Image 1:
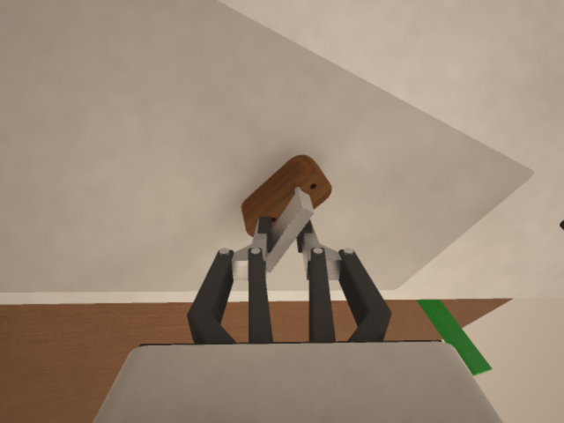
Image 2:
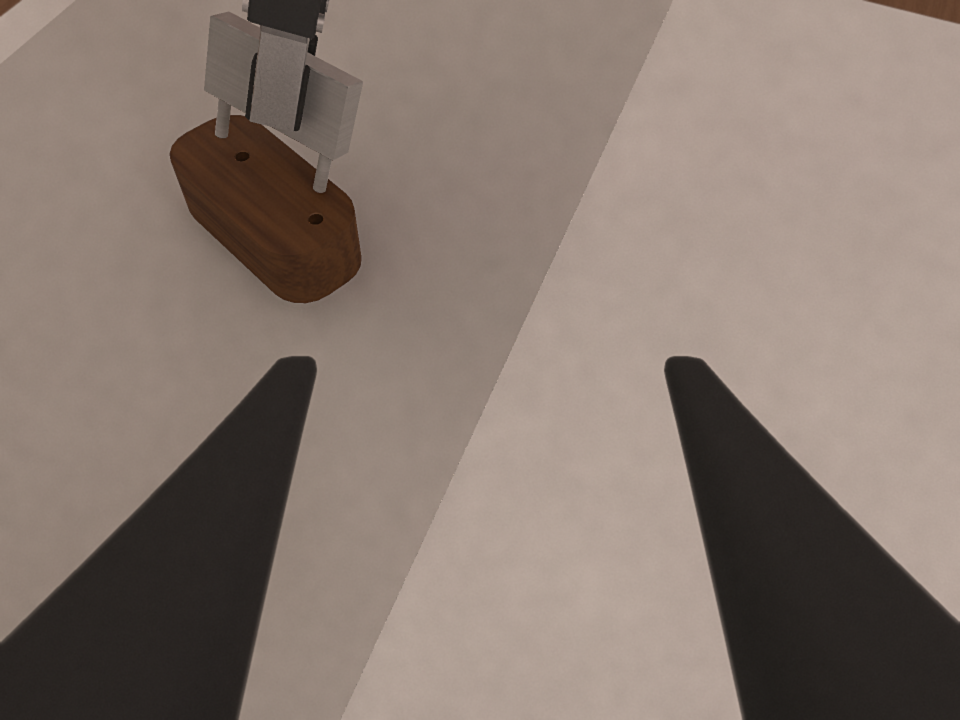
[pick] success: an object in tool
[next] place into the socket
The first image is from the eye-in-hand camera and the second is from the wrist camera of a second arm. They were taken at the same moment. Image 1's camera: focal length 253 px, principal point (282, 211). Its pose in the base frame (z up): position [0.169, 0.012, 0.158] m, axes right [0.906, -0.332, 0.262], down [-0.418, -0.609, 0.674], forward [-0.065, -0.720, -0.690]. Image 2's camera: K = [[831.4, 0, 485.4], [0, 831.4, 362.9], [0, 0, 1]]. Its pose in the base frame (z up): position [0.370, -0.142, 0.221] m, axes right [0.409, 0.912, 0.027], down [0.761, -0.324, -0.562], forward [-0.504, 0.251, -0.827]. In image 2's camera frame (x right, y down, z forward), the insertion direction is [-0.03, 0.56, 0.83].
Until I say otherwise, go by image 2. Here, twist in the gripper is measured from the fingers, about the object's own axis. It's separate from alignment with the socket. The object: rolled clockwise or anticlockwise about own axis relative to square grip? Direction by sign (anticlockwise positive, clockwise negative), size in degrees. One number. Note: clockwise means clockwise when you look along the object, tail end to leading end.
-30
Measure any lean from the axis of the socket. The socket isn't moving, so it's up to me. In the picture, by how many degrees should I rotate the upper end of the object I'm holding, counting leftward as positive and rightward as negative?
19°
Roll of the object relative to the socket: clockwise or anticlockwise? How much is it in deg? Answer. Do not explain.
anticlockwise, 16°
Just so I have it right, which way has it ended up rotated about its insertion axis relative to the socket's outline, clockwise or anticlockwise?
Anticlockwise
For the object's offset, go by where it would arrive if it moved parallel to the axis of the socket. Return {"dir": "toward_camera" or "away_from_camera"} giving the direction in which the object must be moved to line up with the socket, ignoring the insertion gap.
{"dir": "toward_camera"}
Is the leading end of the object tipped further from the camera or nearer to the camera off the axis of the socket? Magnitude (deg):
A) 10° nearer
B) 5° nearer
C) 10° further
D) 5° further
A
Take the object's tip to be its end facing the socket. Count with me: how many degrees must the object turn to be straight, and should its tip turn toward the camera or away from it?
10 degrees, away from the camera.
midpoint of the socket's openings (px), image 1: (292, 203)
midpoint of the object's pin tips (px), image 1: (283, 211)
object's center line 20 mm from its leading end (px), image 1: (283, 225)
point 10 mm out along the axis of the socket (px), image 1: (296, 213)
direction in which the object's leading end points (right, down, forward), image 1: [-0.02, -0.47, 0.88]
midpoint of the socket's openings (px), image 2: (277, 186)
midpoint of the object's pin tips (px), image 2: (269, 163)
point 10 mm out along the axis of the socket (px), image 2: (272, 162)
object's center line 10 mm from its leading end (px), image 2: (273, 135)
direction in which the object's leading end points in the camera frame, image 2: [-0.29, 0.72, 0.63]
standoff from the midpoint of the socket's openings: 2.9 mm
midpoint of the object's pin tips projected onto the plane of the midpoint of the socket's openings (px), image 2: (271, 169)
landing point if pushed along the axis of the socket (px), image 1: (282, 208)
